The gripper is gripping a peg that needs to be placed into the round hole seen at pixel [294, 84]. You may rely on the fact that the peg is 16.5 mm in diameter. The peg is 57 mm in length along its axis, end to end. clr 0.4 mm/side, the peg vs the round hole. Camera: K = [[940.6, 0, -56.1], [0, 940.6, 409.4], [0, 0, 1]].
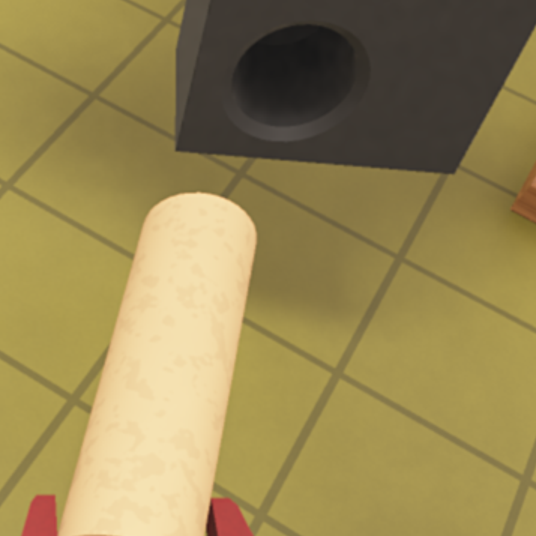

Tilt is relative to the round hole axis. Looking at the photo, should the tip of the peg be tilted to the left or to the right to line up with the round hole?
To the left.
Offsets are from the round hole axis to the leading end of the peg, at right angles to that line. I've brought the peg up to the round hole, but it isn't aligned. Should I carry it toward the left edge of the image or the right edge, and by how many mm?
The right edge, 14.5 mm
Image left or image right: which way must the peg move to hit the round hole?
Image right
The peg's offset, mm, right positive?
-14.5 mm
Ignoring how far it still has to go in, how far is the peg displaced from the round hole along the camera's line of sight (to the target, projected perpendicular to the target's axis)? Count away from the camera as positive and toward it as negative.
+11.3 mm
